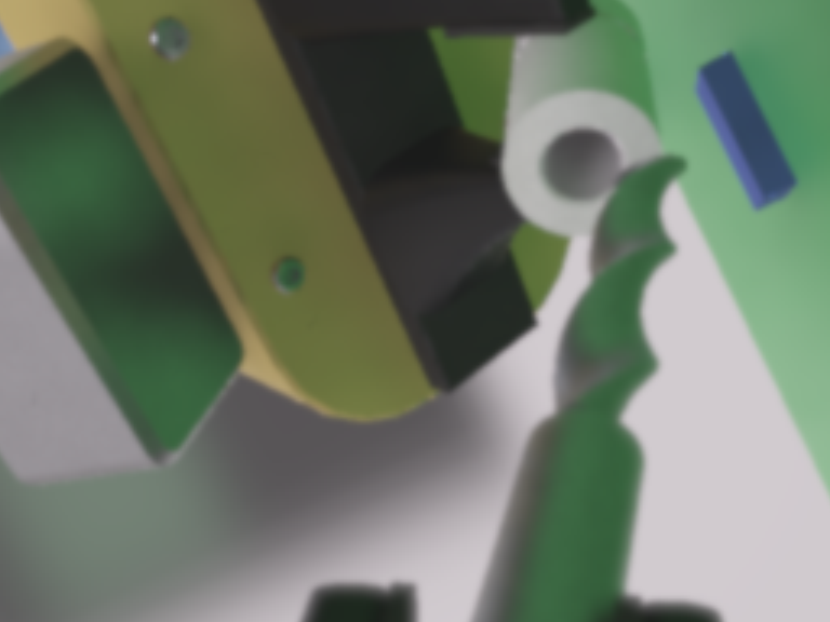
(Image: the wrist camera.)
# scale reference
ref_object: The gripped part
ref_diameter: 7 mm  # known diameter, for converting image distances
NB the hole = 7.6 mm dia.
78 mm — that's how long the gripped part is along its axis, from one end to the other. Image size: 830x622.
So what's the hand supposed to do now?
Swing the gripped part's tail end 8° to the right and 5° away from the viewer, pivoting on its leading end. Shift the gripped part 6 mm to the left. Then guide it straight in.
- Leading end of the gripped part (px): [650, 174]
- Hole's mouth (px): [582, 166]
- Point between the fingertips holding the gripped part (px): [514, 620]
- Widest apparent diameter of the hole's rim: 81 px
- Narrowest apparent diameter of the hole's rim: 73 px
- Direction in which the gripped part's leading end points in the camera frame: [0.21, -0.53, 0.82]
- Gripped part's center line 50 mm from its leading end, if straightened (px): [707, 587]
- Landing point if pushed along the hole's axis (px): [648, 156]
